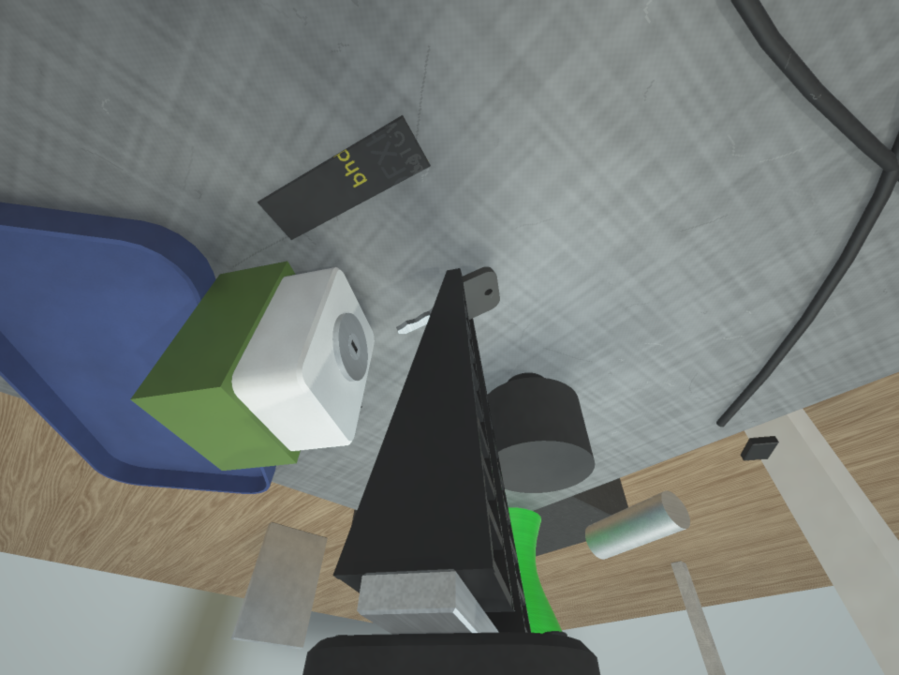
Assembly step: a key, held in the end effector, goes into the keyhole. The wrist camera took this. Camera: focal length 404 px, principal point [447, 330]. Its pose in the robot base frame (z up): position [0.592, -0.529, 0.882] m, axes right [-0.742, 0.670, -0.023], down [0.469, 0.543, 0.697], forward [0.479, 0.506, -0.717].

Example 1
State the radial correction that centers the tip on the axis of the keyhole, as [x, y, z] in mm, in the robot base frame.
[0.1, 0.1, 6.3]
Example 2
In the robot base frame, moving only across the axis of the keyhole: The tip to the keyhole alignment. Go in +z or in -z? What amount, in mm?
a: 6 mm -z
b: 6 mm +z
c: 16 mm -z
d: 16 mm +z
b
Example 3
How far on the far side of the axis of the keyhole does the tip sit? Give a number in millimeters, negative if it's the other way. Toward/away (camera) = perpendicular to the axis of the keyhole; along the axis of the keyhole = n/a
4
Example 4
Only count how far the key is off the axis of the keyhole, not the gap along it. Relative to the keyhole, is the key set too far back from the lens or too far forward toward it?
Too far back from the lens, 4 mm.
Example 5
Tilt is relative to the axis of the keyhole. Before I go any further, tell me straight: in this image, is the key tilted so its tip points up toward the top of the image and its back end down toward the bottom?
No
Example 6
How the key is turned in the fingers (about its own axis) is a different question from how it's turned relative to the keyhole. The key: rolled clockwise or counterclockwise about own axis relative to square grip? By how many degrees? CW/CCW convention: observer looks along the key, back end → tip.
Can't tell exactly from this view: somewhere between 14° clockwise and 20° counterclockwise. I'd look again from closer, or from another side.
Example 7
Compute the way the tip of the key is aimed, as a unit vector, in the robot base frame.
[0.83, -0.42, 0.37]
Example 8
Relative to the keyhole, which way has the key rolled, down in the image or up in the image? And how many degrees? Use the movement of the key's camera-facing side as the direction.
Can't tell exactly from this view: somewhere between 20° up and 14° down. I'd look again from closer, or from another side.
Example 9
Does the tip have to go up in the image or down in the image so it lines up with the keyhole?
Down
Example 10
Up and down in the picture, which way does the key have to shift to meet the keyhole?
Down
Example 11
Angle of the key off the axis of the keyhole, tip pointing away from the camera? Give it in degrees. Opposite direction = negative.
-15
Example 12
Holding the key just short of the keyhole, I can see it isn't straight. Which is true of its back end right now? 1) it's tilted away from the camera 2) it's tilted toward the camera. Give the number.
1
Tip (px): [397, 330]
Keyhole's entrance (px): [354, 346]
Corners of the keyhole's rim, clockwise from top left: [352, 339], [357, 349], [356, 353], [350, 344]
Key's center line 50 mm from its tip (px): [496, 285]
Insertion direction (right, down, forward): [-0.97, 0.15, 0.17]
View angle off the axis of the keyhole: 67°
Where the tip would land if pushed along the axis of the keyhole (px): [356, 336]
